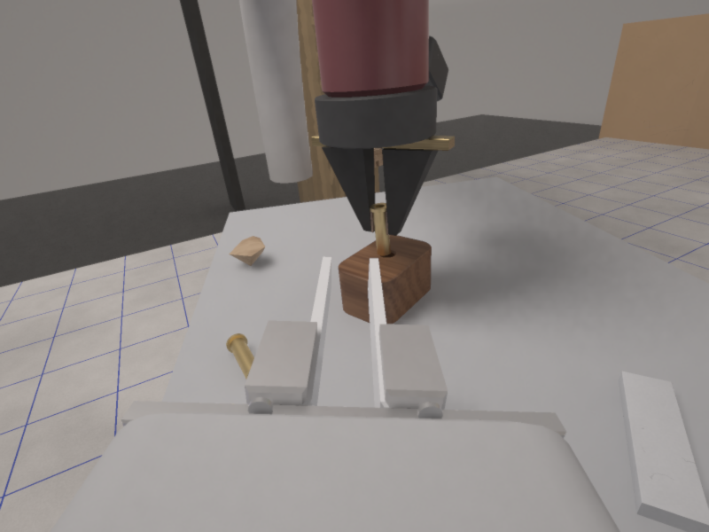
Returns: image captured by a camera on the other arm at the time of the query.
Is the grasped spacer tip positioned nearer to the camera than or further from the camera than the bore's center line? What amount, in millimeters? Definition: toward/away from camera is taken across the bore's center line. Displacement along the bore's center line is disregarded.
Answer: nearer, 1 mm

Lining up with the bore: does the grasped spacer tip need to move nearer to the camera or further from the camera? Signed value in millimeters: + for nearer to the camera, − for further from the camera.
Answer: -1

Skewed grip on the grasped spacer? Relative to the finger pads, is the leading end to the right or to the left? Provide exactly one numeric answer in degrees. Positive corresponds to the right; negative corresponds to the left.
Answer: 2
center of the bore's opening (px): (387, 253)
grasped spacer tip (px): (384, 252)
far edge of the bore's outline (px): (387, 250)
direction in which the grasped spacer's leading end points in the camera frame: [0.12, 0.87, 0.47]
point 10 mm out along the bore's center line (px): (386, 240)
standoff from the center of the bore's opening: 2 mm
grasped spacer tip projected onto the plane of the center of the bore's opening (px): (384, 254)
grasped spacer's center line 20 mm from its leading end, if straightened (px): (382, 225)
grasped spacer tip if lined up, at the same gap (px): (387, 251)
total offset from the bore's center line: 3 mm
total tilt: 2°
